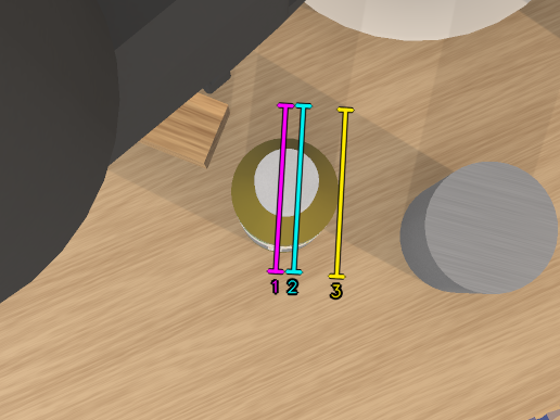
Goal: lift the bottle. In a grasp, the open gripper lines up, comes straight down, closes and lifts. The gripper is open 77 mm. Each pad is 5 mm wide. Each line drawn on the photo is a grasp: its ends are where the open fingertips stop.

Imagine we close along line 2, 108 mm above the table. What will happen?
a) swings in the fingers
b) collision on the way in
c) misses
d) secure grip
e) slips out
d
